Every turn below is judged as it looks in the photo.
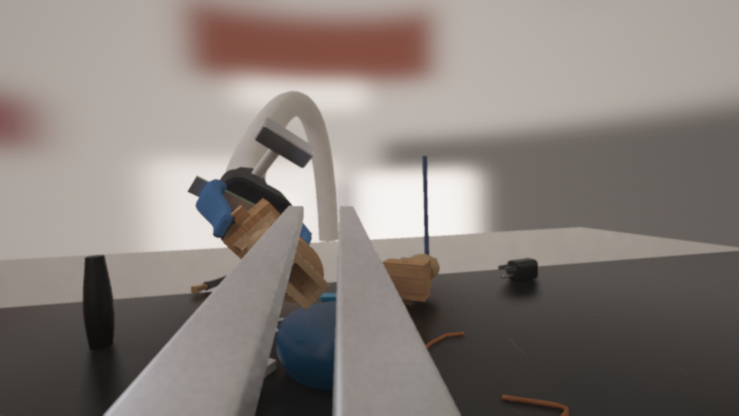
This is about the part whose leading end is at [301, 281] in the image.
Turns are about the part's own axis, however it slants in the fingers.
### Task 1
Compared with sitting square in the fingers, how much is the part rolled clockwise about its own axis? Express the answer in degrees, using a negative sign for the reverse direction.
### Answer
20
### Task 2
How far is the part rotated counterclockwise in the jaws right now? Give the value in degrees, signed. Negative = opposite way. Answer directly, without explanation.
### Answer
-20
